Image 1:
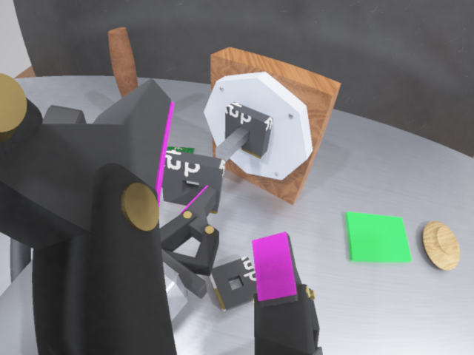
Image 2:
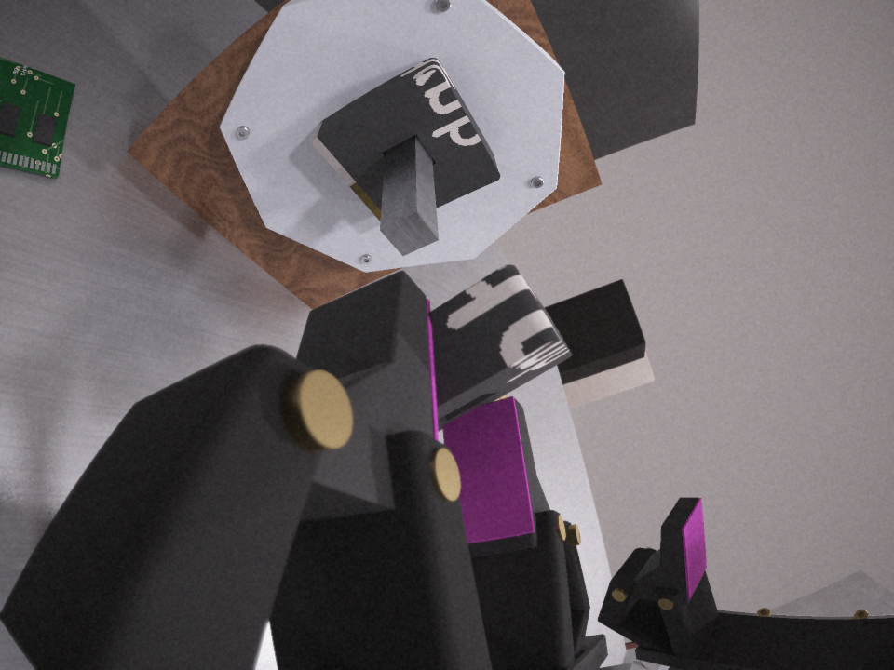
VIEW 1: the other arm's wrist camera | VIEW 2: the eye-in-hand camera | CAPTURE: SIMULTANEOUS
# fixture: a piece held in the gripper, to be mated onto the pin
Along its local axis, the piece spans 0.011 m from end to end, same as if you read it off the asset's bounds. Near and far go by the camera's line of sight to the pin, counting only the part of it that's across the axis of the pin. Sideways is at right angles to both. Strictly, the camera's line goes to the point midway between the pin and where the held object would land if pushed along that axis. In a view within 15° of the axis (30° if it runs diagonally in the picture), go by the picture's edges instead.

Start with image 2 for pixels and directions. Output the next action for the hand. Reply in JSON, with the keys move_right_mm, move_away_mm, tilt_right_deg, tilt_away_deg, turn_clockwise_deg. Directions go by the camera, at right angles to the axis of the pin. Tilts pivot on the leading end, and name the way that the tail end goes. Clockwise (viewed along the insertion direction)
{"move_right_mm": -3.7, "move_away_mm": 0.9, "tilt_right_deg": -24, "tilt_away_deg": -18, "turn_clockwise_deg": -1}
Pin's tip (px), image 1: x=220, y=155
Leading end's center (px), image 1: x=194, y=178
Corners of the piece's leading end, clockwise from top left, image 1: x=166, y=148, x=226, y=159, x=219, y=203, x=168, y=193
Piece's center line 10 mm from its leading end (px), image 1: x=190, y=187
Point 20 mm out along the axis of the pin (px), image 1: x=203, y=171
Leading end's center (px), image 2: x=434, y=352
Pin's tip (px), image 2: x=409, y=235
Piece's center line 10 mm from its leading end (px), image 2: x=462, y=405
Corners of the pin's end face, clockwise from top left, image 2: x=379, y=230, x=417, y=211, x=438, y=240, x=403, y=256
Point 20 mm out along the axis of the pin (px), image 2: x=410, y=307
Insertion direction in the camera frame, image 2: [-0.08, -0.81, 0.59]
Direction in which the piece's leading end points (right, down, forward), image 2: [-0.46, -0.85, 0.25]
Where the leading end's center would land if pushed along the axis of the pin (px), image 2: x=427, y=231
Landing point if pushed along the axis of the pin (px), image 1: x=221, y=152

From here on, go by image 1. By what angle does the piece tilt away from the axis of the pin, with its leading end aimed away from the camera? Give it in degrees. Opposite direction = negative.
25
